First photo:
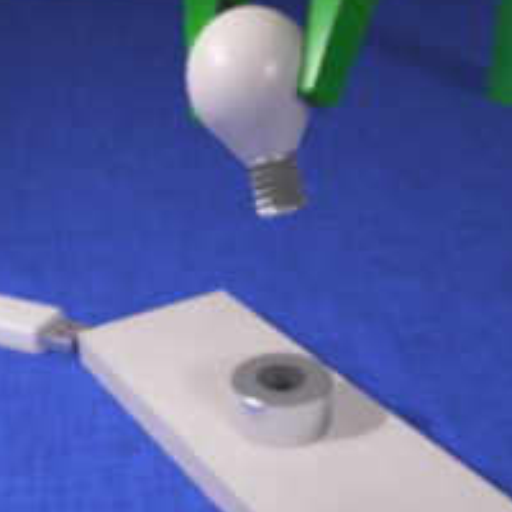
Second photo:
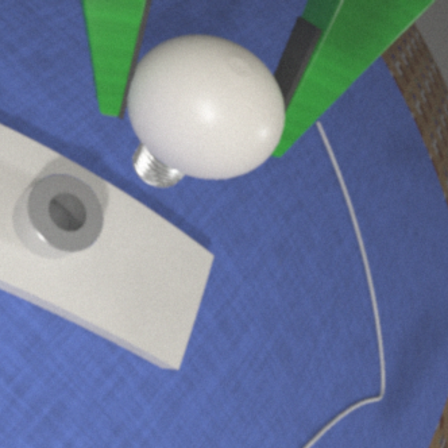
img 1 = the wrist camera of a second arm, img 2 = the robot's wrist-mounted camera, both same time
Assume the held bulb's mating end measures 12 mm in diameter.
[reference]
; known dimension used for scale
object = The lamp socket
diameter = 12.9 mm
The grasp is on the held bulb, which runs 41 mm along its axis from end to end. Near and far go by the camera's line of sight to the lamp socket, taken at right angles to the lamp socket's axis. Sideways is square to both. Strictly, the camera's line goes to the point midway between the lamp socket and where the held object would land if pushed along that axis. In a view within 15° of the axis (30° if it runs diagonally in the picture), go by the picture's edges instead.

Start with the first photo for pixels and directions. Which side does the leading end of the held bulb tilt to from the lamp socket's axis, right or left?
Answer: Right
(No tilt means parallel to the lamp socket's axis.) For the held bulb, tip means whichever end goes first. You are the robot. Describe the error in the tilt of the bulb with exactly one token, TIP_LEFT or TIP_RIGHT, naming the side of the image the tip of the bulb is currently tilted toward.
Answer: TIP_RIGHT
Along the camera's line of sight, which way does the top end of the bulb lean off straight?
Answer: Away from the camera
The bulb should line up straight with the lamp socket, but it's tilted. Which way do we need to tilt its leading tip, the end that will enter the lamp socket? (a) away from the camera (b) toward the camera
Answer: a
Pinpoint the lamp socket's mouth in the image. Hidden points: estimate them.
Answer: [281, 377]
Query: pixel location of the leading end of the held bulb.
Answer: [283, 209]
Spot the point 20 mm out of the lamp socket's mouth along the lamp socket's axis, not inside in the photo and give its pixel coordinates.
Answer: [281, 306]
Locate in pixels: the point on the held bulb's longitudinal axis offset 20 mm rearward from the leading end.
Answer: [261, 116]
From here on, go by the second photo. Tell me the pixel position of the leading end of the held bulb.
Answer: [157, 165]
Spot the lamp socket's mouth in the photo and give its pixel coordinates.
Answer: [67, 211]
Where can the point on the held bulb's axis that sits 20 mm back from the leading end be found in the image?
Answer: [189, 125]
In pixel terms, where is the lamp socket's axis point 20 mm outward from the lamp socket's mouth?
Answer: [102, 193]
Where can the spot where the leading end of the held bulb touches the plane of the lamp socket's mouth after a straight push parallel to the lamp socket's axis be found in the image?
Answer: [68, 210]
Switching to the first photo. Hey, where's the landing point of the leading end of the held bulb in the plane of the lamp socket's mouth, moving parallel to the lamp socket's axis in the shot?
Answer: [282, 376]
